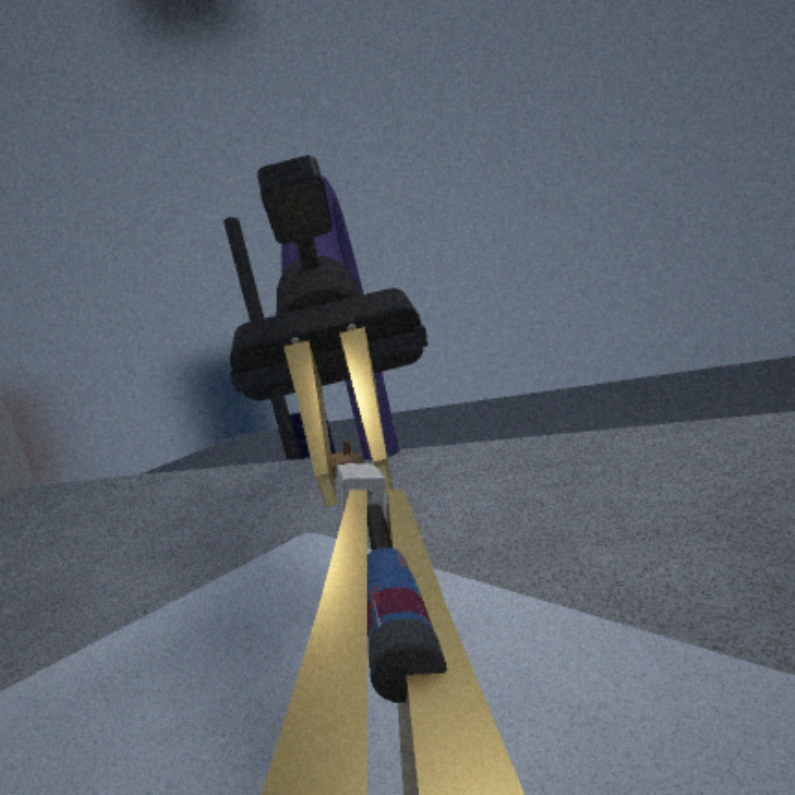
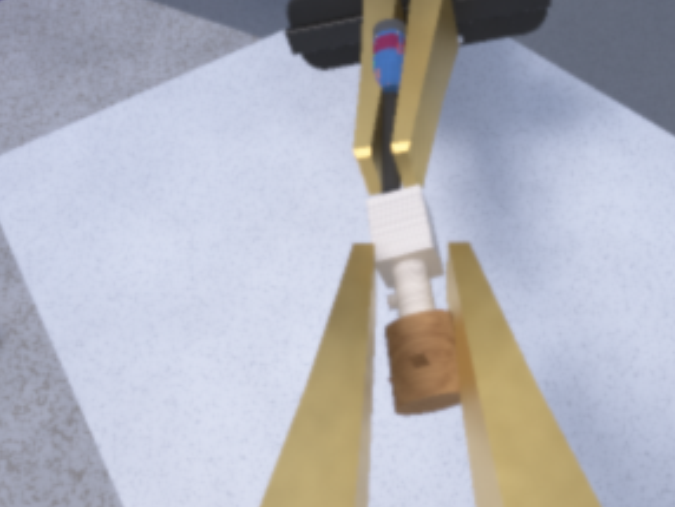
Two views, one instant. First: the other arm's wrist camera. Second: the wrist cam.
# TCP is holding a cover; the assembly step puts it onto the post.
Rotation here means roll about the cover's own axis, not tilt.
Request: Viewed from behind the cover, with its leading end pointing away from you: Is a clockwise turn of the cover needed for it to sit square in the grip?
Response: yes

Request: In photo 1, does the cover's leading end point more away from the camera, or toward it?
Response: toward

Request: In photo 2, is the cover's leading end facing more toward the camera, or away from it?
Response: away
